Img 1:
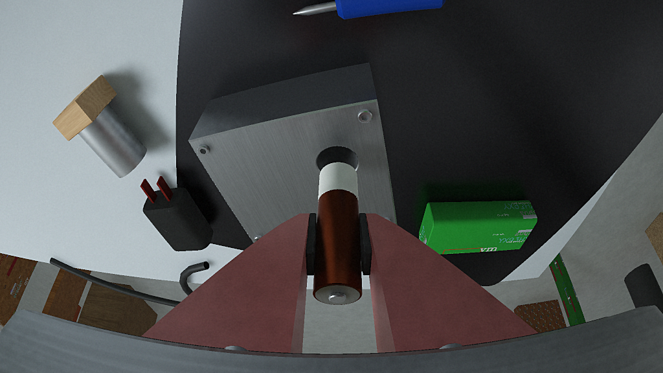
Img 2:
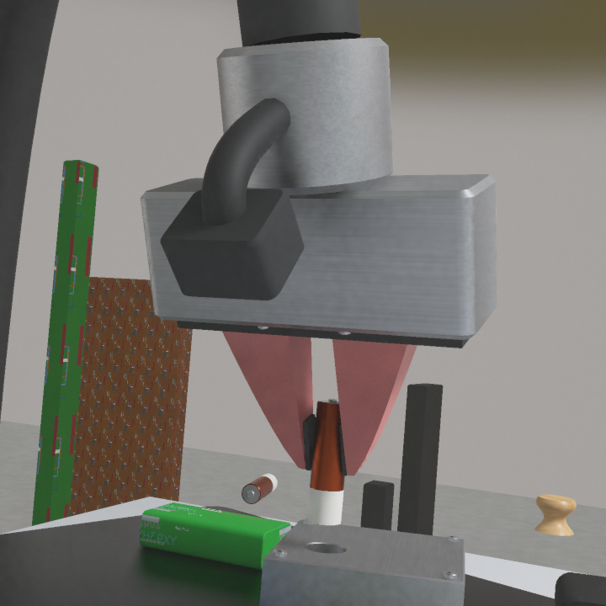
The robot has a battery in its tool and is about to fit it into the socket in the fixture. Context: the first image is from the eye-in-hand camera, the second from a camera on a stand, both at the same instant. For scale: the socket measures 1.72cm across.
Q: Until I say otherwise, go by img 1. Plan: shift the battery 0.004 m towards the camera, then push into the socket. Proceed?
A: No. That move goes the wrong way. Shift the battery 0.004 m away from the camera. Then guide it straight in.
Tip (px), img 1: [338, 175]
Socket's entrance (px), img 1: [337, 163]
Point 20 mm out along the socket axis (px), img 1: [337, 198]
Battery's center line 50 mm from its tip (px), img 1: [337, 295]
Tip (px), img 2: [323, 522]
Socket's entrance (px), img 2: [325, 547]
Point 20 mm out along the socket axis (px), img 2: [329, 499]
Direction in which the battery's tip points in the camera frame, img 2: [-0.09, 1.00, -0.03]
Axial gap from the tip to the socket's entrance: 0.011 m
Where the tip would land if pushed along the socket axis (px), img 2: [321, 549]
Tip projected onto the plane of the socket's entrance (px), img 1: [338, 156]
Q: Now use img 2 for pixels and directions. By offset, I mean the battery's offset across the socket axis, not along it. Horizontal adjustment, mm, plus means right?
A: 2 mm
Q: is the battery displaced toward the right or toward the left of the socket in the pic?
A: toward the left
